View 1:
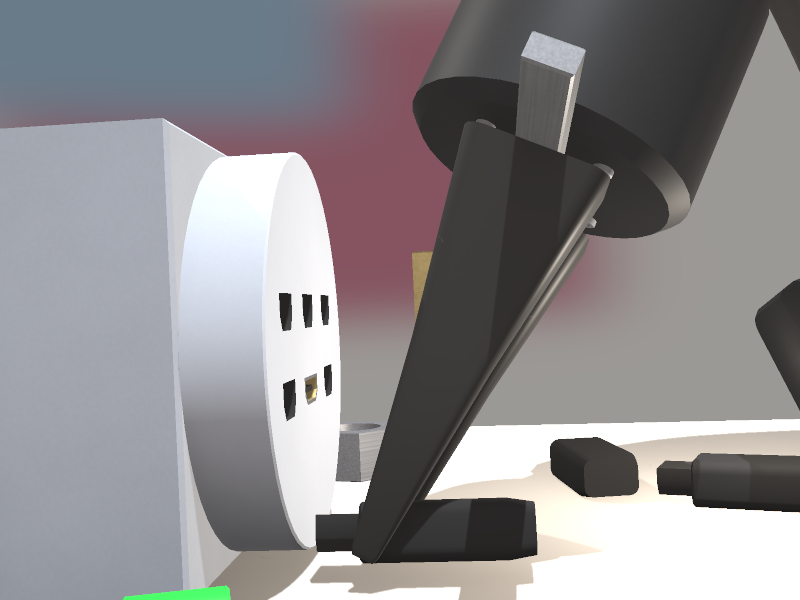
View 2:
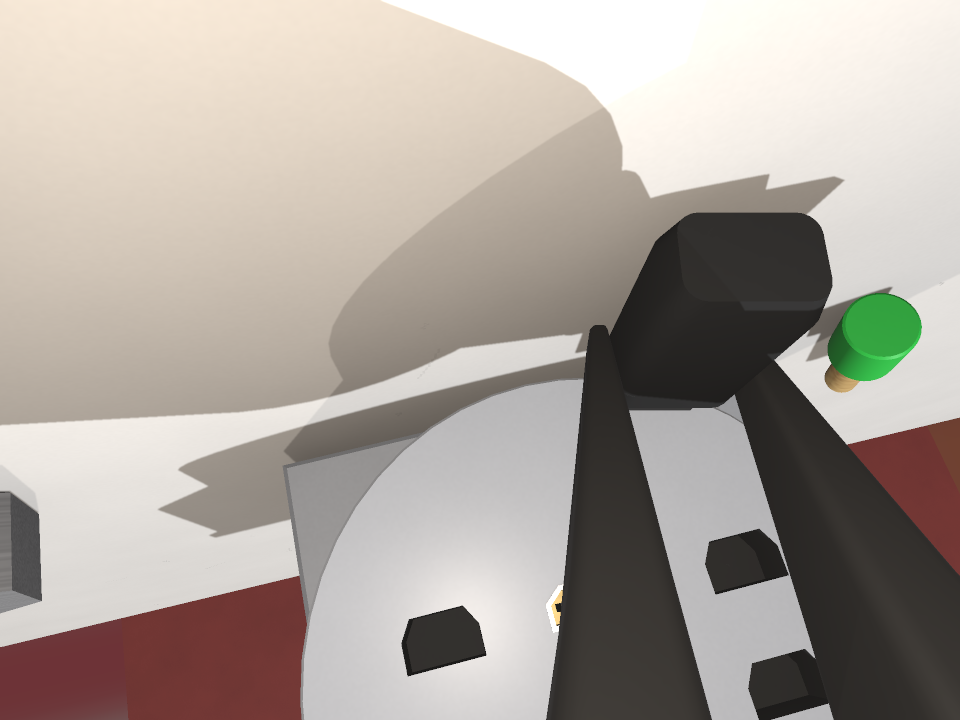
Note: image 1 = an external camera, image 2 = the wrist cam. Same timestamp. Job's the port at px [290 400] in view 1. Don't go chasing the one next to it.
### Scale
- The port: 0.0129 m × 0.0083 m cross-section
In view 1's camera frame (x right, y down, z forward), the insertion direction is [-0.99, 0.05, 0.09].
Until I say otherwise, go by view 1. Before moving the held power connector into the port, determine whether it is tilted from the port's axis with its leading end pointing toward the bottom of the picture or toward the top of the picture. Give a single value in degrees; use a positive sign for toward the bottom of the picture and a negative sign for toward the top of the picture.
0.0

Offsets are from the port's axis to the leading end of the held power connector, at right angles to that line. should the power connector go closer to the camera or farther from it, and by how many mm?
closer to the camera, 12 mm

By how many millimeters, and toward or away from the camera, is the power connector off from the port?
12 mm away from the camera.

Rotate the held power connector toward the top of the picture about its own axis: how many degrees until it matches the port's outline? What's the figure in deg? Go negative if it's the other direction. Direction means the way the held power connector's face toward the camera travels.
-13.8

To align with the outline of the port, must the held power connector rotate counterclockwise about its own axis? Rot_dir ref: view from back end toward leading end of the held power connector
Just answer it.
Yes
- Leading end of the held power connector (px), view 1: (320, 533)
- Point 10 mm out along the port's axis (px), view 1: (335, 398)
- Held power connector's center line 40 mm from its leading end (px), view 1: (497, 528)
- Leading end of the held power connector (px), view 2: (650, 389)
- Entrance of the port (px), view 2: (743, 559)
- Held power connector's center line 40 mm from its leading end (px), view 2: (729, 287)
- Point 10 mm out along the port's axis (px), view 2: (766, 554)
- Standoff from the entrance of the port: 4 mm
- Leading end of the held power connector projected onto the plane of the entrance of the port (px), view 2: (645, 396)
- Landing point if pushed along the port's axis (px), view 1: (302, 533)

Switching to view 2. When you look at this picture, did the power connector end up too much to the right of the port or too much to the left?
left
